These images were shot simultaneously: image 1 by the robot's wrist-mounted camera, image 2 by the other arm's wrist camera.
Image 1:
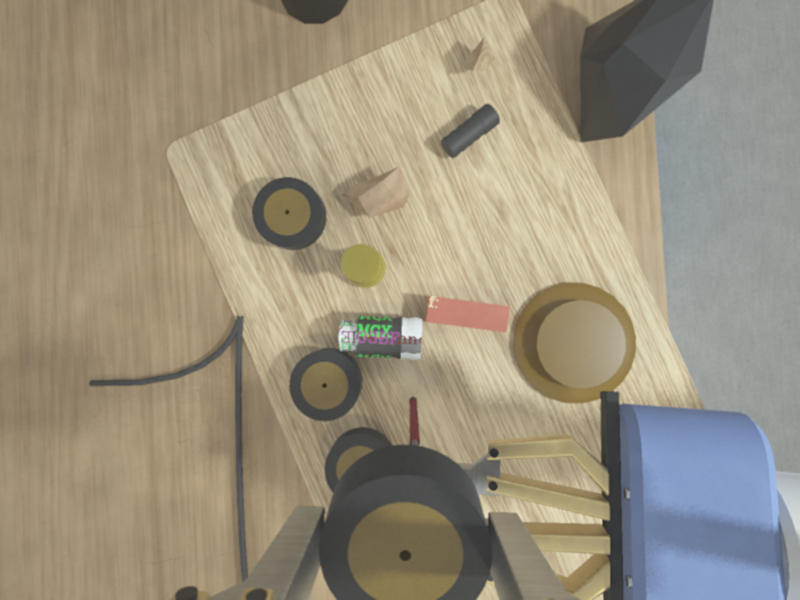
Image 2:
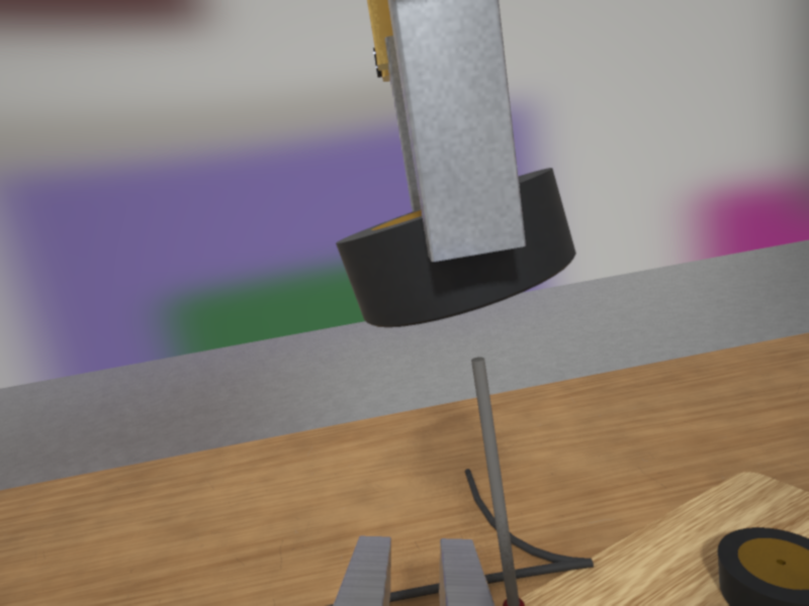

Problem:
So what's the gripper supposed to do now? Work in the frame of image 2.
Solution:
Tilt the held roller's rear end 9.5 degrees right, pivoting on its leading end. Shift the held roller 4.2 mm toward the camera. Then push it straight on.
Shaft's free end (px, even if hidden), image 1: [416, 495]
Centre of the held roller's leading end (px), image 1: [405, 514]
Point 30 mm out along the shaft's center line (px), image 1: [418, 533]
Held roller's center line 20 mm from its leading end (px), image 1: [405, 555]
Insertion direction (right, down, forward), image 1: [0.03, 0.02, 1.00]
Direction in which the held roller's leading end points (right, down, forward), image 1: [0.02, -0.15, 0.99]
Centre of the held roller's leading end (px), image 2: [466, 285]
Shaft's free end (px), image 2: [477, 359]
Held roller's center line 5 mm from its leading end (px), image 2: [460, 265]
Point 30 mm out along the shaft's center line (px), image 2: [460, 236]
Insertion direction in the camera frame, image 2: [0.17, 0.97, 0.19]
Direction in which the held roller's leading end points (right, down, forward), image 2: [0.33, 0.92, 0.20]
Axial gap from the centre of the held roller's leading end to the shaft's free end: 17.7 mm
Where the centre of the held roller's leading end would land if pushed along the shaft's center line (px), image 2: [476, 354]
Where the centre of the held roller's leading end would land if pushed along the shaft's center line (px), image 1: [405, 493]
